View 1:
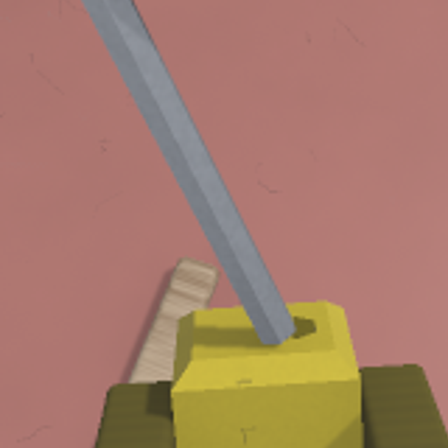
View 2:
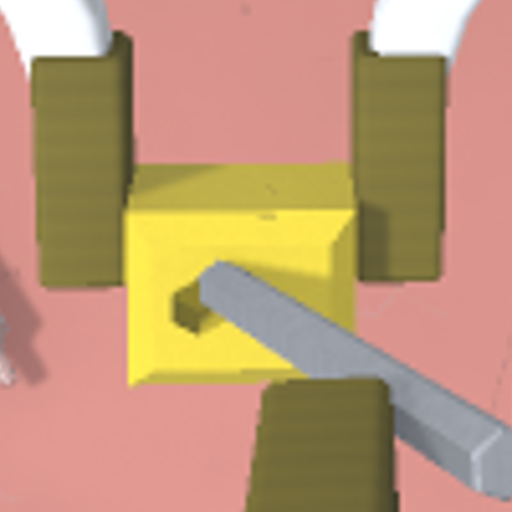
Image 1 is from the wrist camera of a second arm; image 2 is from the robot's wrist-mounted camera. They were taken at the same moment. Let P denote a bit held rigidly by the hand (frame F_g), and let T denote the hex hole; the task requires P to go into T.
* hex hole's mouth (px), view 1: [295, 327]
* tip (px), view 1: [278, 333]
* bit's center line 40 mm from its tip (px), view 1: [116, 16]
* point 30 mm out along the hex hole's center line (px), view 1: [281, 68]
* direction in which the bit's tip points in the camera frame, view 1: [0.38, 0.80, 0.46]
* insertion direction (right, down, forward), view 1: [0.06, 0.94, 0.33]
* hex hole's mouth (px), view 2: [198, 307]
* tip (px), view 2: [220, 284]
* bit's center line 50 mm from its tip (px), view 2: [473, 445]
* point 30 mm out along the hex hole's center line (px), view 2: [181, 473]
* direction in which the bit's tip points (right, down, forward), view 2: [-0.40, -0.05, 0.91]
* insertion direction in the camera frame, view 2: [-0.08, -0.22, 0.97]
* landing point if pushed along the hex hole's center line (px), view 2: [220, 280]
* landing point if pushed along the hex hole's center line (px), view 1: [279, 339]

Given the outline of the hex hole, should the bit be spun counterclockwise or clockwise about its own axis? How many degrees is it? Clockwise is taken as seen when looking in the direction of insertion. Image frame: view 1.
clockwise, 4°

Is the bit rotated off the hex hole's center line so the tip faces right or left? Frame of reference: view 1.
right

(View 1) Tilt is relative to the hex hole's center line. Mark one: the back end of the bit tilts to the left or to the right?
left

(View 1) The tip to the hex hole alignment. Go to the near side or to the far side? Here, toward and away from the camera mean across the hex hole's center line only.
far side

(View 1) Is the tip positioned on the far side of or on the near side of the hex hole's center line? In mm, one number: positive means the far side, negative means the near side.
-2.6

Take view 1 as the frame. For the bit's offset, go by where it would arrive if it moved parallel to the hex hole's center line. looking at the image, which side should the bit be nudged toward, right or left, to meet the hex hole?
right

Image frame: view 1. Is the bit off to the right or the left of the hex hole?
It's off to the left.

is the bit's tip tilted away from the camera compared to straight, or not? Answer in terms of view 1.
yes

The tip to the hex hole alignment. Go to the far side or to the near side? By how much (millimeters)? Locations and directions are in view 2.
far side, 2.7 mm

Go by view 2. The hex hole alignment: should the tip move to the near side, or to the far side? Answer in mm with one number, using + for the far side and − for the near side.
2.7
